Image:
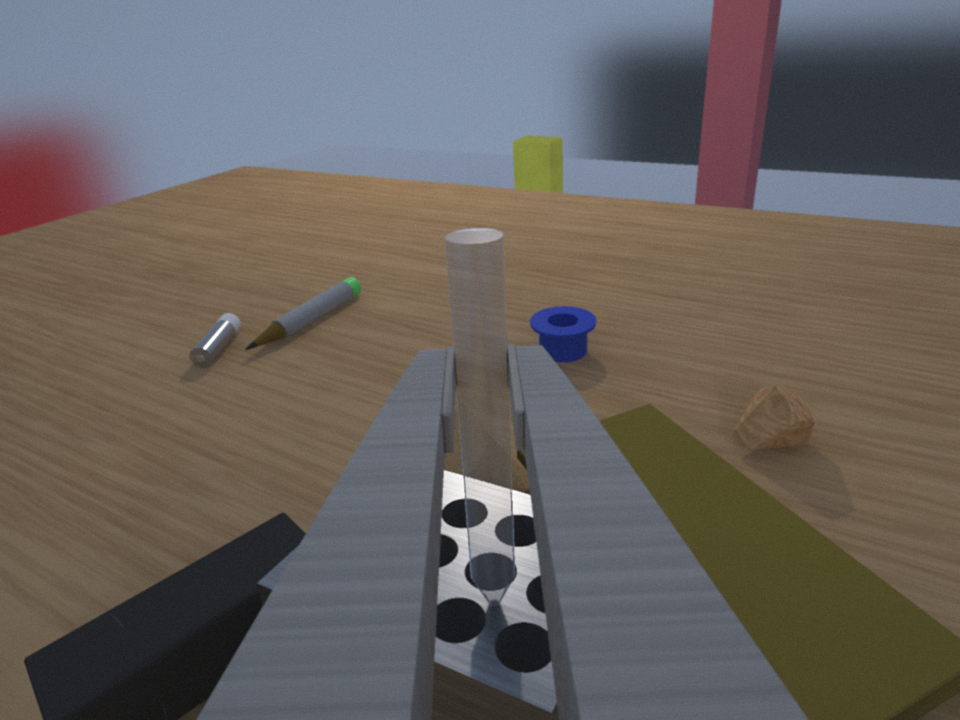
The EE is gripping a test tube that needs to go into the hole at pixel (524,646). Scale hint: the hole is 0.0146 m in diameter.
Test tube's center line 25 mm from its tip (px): (490, 526)
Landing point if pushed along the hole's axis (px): (494, 602)
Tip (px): (494, 602)

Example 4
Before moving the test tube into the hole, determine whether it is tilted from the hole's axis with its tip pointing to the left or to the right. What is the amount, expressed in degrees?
Right, 1°

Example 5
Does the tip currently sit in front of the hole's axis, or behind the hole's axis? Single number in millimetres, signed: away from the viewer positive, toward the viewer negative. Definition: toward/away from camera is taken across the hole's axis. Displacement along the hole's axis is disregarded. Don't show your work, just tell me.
13.6

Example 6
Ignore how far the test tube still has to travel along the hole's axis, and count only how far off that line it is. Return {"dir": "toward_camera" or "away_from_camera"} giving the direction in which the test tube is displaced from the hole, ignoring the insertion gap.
{"dir": "away_from_camera"}
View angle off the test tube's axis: 43°
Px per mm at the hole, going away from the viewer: 3.5
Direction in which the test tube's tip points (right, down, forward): [0.05, 0.90, 0.43]
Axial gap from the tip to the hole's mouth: 0.2 mm
